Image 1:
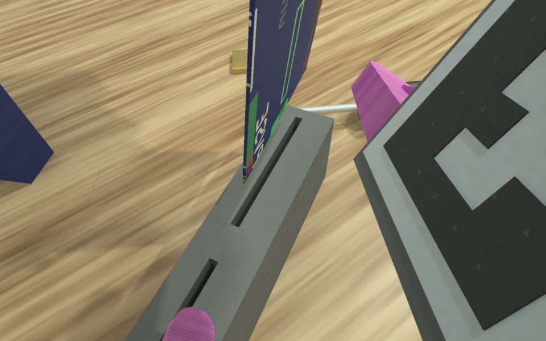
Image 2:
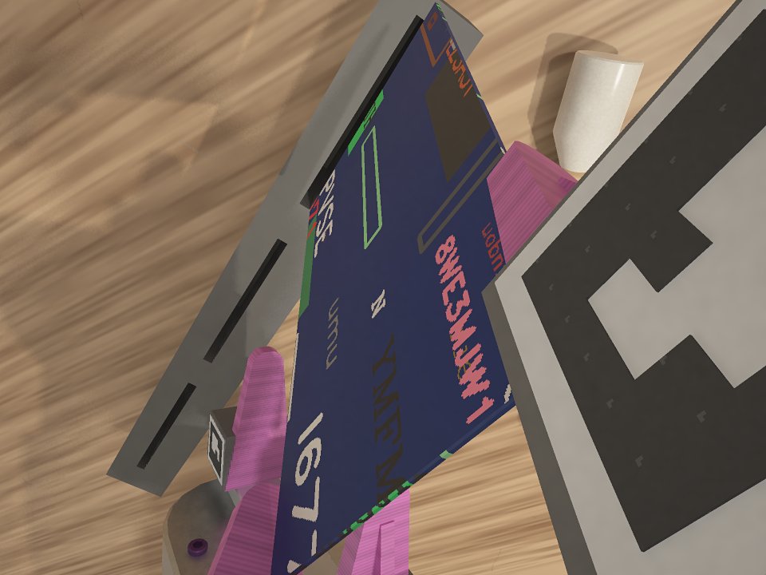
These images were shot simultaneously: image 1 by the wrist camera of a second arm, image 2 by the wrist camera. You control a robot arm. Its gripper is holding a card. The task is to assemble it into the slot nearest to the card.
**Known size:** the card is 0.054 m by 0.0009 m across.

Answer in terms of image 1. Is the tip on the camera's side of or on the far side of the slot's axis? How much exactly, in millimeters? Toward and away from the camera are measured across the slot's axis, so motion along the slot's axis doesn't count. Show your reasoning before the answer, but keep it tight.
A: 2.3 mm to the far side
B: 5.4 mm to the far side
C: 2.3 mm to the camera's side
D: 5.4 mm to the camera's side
Image 1: tip at (277, 120), slot at (270, 165)
Image 2: tip at (366, 119), slot at (357, 122)
Let g be the gap along the axis, d the offset away from image 1's camera, and s the offset to the right in image 1
s ≈ 3.0 mm
In image 1 it looks 15.4 mm out along the axis: 0.63 g + 0.78 d - 0.01 s = 15.4
In image 2 it looks -1.1 mm out along the axis: 0.26 g - 0.94 d - 0.23 s = -1.1
Solving: g = 17.8 mm, d = 5.4 mm
Final answer: B
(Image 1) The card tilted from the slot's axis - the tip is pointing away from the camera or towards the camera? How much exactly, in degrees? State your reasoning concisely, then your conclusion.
If it were straight, the card would be seen about 46° from end-on
It's seen about 37° from end-on
Its rear end leans 46 - 37 = 9° towards the camera, so its tip points away from the camera
Final answer: away, 9°
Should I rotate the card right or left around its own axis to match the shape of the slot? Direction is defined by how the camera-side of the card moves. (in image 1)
left
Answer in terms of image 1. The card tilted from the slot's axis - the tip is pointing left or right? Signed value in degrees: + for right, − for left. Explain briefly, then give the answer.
Tip at (277, 120)
30 mm back along its center line: (288, 54)
If it were straight, that would be at (275, 42)
The difference has a component of 12.4 px right
At about 3.64 px/mm, that's 12.4 / 3.64 = 3.4 mm
Its rear end leans asin(3.4 / 30) = 7° that way, so its tip points left
Final answer: -7
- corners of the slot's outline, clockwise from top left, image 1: (295, 116), (302, 118), (238, 227), (230, 223)
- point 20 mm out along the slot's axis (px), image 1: (268, 127)
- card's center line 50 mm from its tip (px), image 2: (372, 266)
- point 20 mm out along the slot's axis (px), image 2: (349, 145)
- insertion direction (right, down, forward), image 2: [0.05, -0.53, 0.85]
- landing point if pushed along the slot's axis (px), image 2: (371, 101)
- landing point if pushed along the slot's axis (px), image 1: (278, 153)
